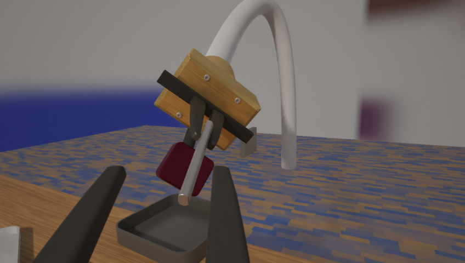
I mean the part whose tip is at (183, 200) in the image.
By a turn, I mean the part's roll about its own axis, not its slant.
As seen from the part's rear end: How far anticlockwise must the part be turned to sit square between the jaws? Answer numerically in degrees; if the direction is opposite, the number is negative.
+32
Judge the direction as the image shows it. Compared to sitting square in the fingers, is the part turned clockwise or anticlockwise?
Anticlockwise
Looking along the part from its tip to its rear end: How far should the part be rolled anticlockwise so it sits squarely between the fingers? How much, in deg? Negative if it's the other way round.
-32
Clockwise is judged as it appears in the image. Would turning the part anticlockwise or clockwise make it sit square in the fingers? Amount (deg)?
Clockwise, 32 degrees
